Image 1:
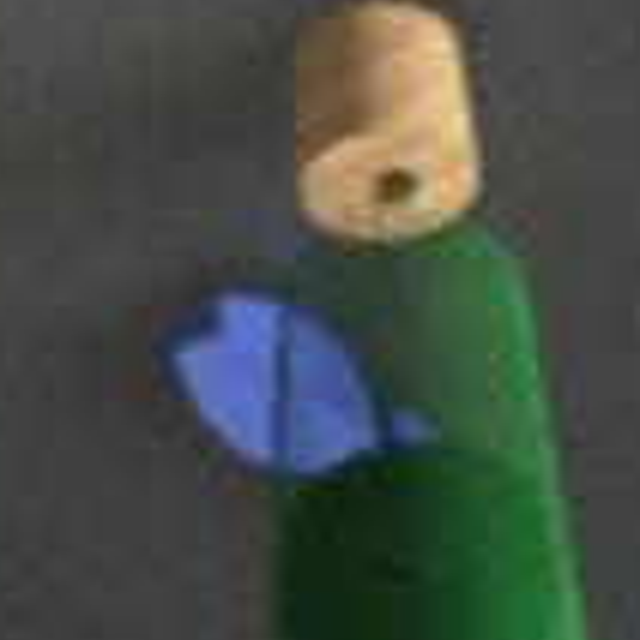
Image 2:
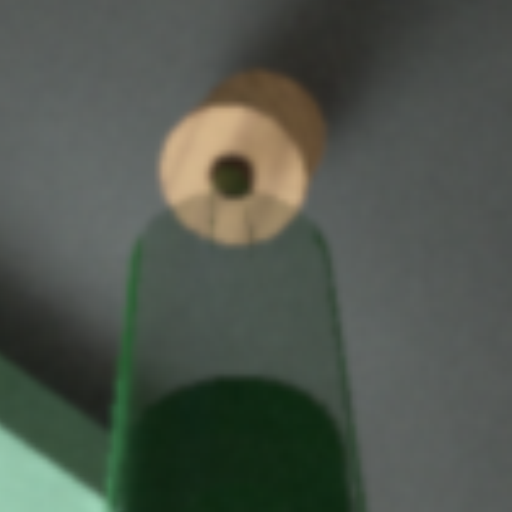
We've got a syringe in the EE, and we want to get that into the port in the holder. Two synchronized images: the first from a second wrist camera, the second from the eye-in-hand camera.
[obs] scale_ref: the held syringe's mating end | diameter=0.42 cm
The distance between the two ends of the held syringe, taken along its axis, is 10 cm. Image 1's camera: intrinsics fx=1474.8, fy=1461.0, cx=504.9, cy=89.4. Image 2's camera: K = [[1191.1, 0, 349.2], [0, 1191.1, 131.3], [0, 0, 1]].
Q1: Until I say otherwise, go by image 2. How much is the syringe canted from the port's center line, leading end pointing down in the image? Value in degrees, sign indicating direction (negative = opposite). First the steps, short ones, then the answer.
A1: Leading end at (229, 181)
30 mm back along its center line: (233, 373)
If it were straight, that would be at (147, 302)
The difference has a component of 75.3 px down in the image
At about 10.9 px/mm, that's 75.3 / 10.9 = 6.9 mm
Its back end leans asin(6.9 / 30) = 13° that way, so its leading end points up in the image
Answer: -13
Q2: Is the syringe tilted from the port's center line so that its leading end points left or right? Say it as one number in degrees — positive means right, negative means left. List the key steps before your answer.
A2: Leading end at (229, 181)
30 mm back along its center line: (233, 373)
If it were straight, that would be at (147, 302)
The difference has a component of 78.0 px right
At about 11.76 px/mm, that's 78.0 / 11.76 = 6.6 mm
Its back end leans asin(6.6 / 30) = 13° that way, so its leading end points left
Answer: -13
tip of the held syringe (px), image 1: (394, 191)
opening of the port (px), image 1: (390, 186)
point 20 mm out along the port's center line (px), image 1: (414, 385)
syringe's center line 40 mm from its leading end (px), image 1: (415, 541)
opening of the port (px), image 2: (232, 176)
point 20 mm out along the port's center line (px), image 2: (183, 249)
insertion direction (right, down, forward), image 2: [0.13, -0.29, 0.95]
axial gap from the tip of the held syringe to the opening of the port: 0.7 mm
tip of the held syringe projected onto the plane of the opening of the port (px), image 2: (230, 179)
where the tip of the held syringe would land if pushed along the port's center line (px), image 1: (393, 185)
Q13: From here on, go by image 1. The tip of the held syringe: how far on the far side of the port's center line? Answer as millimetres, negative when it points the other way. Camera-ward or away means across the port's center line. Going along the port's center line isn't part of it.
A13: -0.1
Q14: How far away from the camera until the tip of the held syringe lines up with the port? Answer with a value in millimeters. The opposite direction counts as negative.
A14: 0.1
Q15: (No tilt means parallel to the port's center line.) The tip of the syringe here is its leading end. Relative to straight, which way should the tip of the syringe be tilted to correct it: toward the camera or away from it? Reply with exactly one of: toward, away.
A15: toward
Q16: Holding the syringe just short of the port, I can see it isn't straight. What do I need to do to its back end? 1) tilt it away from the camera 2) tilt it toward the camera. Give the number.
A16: 1
